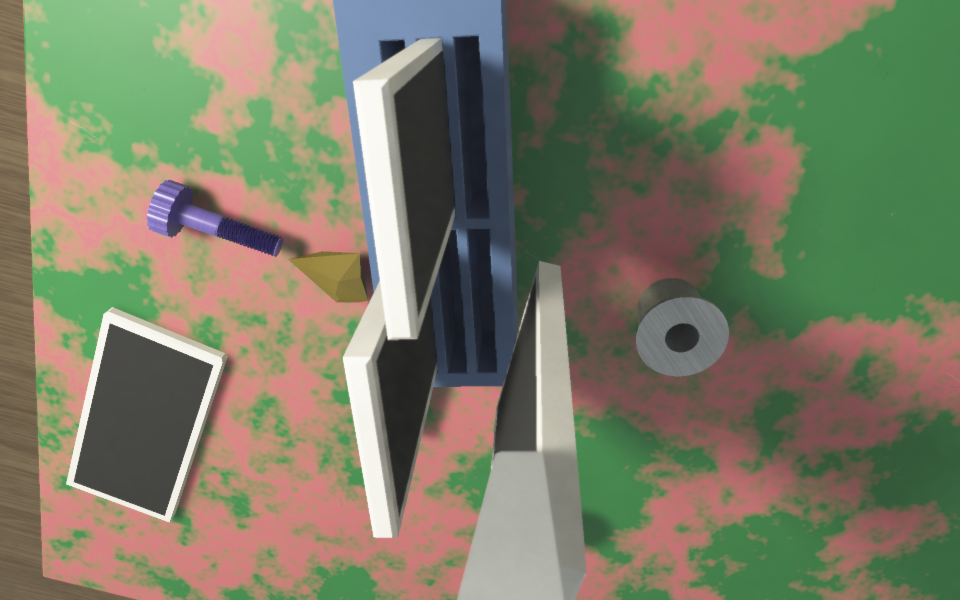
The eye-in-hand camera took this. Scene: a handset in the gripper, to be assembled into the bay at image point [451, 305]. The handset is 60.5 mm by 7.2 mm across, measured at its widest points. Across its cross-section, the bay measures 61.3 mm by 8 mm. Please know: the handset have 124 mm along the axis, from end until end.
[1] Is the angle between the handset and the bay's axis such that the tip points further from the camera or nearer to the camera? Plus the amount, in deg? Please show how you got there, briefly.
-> If it were straight, the handset would be seen about 30° from end-on
It's seen about 30° from end-on
Its back end leans 30 - 30 = 0°
Final answer: 0 degrees

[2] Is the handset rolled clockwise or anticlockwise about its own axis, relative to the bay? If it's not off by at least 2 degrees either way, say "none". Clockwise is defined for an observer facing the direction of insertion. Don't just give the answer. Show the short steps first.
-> Across its tip, its midline runs from x=520, y=337 to x=532, y=340
Matched to the bay, that would run from x=519, y=339 to x=532, y=339
So it's rolled about 16° clockwise
Final answer: clockwise

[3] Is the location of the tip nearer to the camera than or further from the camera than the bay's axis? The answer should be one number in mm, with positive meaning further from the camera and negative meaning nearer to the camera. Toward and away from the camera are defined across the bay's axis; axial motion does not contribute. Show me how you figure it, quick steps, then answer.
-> Tip at x=526, y=339, bay at x=451, y=305
Gap along the axis ≈ 25.8 mm
Pushed straight in, it lands at x=526, y=305
Its miss has a component of 9.1 px nearer to the camera
Scale that way ≈ 2.33 px/mm
Offset = 9.1 / 2.33 = 3.9 mm
Final answer: -3.9

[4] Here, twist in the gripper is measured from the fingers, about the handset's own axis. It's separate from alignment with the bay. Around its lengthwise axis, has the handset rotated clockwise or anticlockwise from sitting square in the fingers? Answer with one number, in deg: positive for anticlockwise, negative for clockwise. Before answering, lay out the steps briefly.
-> Across its tip, its midline runs from x=520, y=337 to x=532, y=340
Square in the fingers, that would run from x=519, y=339 to x=532, y=339
So it's rolled about 16° clockwise
Final answer: -16

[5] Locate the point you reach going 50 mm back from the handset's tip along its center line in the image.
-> x=524, y=429

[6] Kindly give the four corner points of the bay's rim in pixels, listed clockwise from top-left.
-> x=434, y=230, x=456, y=230, x=467, y=373, x=447, y=373

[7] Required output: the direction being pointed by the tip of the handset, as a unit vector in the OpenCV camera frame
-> [0.07, -0.45, 0.89]

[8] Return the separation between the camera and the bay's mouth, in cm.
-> 25.6 cm

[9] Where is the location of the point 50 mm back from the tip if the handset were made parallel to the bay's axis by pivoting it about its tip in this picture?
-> x=525, y=428
